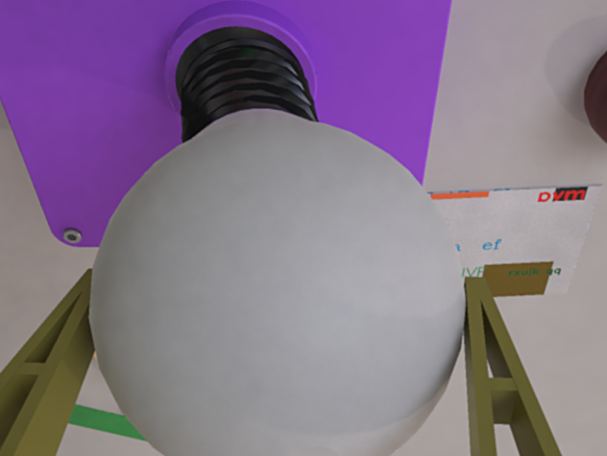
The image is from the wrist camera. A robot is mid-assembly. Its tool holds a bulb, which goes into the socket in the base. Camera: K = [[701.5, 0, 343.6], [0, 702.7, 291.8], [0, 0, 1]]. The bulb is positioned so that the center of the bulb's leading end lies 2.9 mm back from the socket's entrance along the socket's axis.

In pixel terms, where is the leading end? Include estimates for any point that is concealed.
(244, 94)
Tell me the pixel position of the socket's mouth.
(241, 87)
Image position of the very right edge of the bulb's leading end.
(302, 97)
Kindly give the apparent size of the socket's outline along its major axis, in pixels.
132
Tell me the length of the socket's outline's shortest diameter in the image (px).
112
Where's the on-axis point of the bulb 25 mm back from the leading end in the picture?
(258, 170)
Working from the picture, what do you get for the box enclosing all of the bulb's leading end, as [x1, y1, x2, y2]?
[185, 39, 302, 144]
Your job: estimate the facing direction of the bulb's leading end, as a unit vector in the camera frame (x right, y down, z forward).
[-0.19, -0.72, 0.67]
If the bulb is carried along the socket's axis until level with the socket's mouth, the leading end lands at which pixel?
(245, 86)
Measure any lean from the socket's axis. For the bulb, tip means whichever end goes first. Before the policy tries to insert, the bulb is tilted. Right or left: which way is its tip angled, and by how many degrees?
Left, 7 degrees
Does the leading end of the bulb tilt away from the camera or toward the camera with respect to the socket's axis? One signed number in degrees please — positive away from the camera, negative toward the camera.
3
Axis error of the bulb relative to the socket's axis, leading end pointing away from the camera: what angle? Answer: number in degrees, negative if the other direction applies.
3
